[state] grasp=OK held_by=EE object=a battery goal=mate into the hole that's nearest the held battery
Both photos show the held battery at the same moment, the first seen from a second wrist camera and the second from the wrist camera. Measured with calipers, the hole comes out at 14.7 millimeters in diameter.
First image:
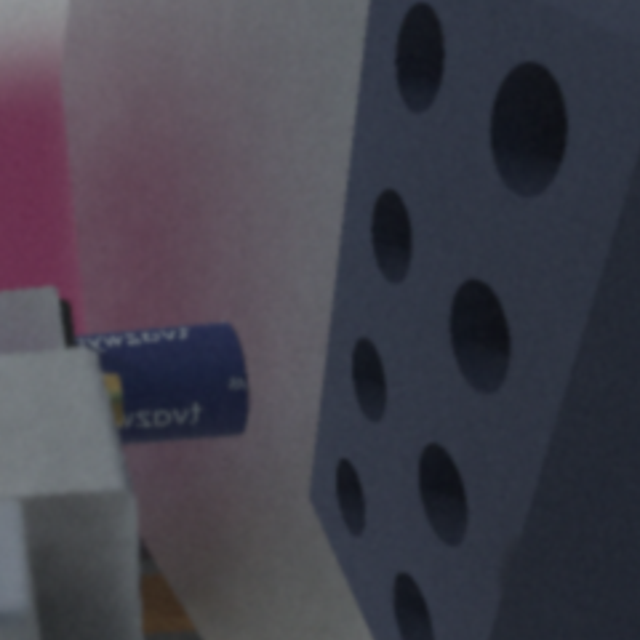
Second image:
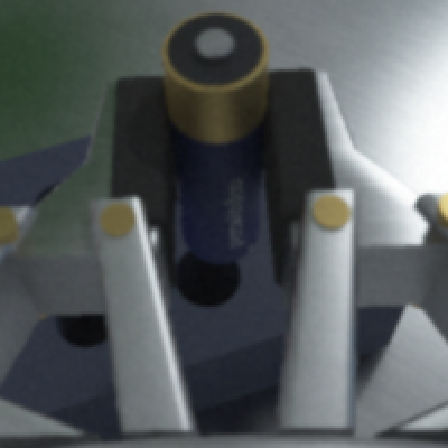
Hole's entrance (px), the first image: [478, 336]
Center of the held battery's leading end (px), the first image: [235, 378]
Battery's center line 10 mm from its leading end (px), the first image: [153, 385]
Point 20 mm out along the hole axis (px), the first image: [313, 350]
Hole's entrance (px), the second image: [207, 275]
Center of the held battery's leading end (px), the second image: [220, 228]
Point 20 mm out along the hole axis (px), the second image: [204, 232]
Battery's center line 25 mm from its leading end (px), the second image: [217, 153]
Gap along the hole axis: 31.4 mm
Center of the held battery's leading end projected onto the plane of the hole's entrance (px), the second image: [222, 297]
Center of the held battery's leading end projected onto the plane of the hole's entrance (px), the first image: [504, 354]
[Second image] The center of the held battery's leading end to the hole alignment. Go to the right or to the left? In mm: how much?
3.0 mm left
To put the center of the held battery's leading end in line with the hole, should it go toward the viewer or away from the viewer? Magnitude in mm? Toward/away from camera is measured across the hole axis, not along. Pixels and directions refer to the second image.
5.3 mm away
